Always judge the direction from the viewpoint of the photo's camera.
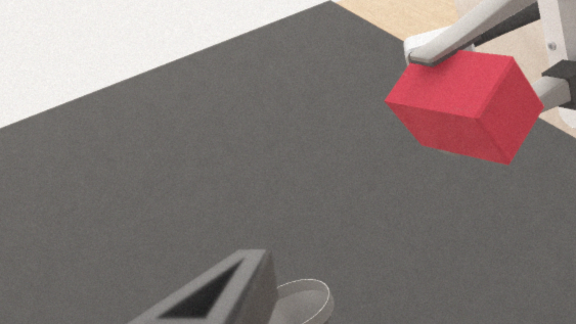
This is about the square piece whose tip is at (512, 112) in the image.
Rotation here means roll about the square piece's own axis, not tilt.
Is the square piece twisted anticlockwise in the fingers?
yes
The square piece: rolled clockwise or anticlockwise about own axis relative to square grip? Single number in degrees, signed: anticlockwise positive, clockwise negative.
24
